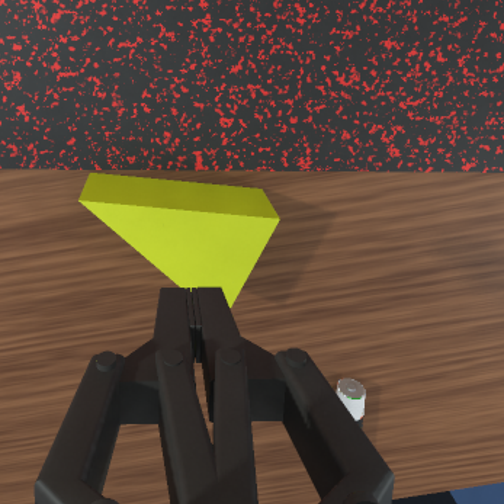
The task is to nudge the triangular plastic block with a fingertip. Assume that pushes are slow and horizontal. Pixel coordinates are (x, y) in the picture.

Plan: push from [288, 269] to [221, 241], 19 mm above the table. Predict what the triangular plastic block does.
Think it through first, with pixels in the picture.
In the picture, it goes mostly left.
The center of mass is at [191, 230].
The push's line passes through the center of mass.
Pushing left, through the center of mass, slides it with almost no turn.
Answer: It slides along with almost no turn.
